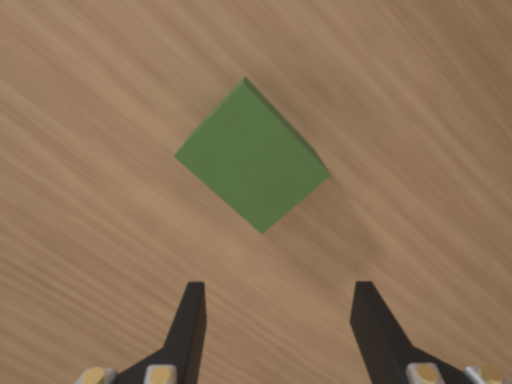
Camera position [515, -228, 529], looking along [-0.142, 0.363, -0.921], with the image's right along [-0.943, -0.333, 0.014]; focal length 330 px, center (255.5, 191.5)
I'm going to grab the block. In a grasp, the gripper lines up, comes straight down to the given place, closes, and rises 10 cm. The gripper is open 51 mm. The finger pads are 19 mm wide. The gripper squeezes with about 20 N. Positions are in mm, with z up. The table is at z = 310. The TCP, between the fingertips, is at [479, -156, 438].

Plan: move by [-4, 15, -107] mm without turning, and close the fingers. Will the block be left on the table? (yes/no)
yes

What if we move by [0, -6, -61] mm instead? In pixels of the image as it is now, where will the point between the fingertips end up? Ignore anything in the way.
[274, 211]

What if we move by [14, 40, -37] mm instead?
[217, 303]

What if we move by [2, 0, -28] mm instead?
[270, 256]

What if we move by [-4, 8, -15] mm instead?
[278, 295]
